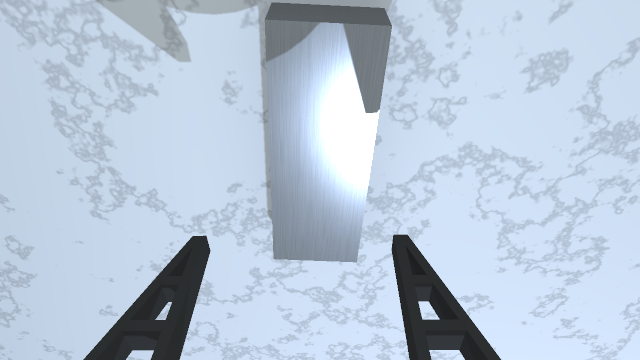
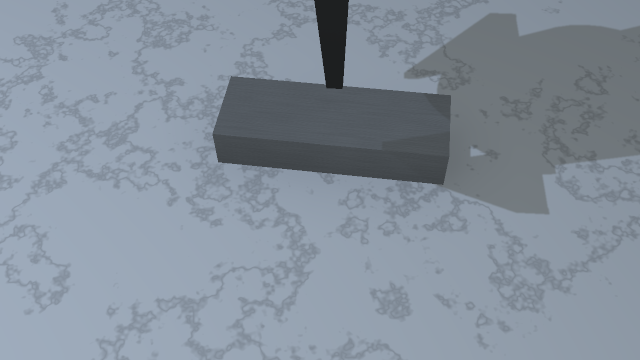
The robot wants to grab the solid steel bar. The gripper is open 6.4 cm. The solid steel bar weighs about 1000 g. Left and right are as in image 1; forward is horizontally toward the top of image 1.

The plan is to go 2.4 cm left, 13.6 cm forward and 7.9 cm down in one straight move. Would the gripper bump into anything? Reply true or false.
true
